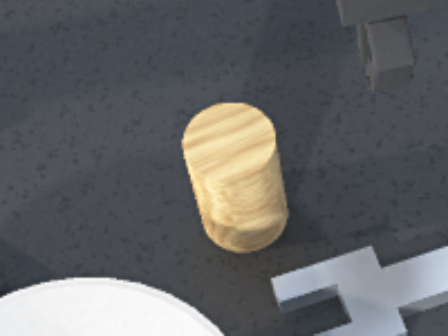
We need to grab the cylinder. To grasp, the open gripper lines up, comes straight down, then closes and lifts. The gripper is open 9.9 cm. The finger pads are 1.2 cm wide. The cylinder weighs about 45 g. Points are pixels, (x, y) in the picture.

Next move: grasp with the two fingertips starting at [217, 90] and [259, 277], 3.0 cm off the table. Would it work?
Yes
